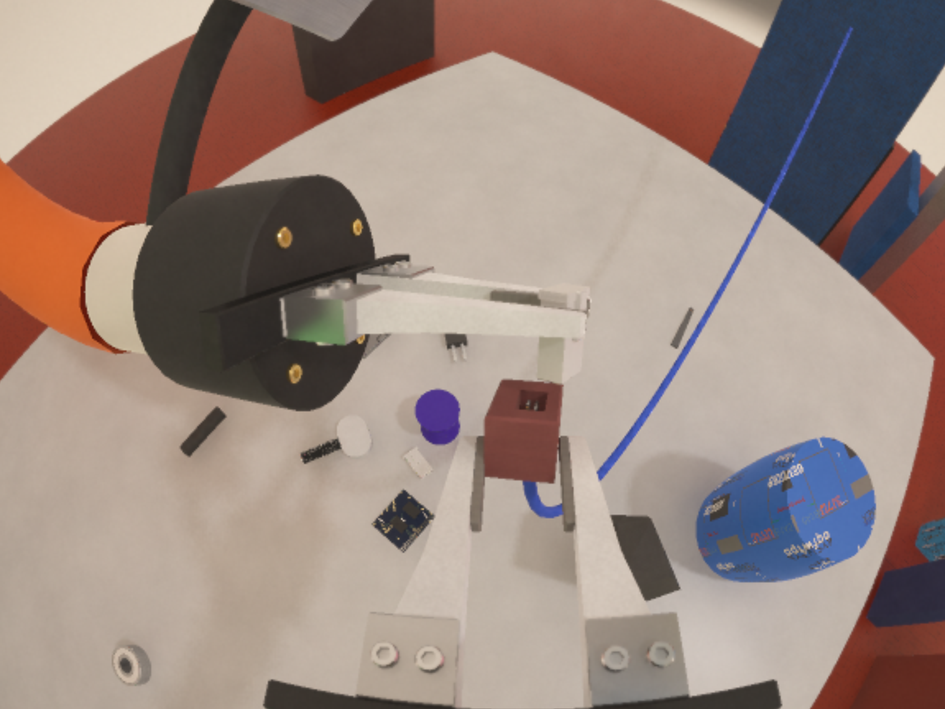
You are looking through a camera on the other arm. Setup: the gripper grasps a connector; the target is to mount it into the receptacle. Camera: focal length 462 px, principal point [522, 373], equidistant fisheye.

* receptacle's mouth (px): [532, 400]
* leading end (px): [559, 375]
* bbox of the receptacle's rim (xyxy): [514, 389, 548, 411]
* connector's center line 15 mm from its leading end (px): [563, 314]
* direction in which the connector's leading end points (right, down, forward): [-0.04, 0.93, 0.35]
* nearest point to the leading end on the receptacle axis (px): [533, 377]
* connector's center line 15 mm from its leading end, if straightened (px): [563, 314]
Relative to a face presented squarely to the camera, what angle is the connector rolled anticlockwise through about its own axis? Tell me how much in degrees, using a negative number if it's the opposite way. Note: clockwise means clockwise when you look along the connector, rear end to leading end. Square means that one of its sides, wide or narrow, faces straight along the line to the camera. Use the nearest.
-24.9
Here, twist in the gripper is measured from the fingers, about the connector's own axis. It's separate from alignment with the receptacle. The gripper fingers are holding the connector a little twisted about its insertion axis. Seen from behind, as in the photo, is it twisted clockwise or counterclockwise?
Clockwise
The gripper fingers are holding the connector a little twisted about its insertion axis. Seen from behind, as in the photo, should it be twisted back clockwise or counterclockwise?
Counterclockwise
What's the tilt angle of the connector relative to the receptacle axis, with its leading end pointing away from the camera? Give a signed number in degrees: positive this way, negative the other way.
0.0
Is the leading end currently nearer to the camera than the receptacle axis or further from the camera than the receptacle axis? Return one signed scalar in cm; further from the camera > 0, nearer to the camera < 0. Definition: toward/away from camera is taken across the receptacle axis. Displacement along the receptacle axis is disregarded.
0.3
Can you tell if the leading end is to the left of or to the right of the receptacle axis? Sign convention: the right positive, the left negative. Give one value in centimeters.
0.6
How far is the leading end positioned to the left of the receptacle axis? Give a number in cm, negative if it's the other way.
-0.6
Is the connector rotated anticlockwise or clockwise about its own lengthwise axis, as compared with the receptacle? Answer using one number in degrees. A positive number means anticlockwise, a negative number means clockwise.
-24.1
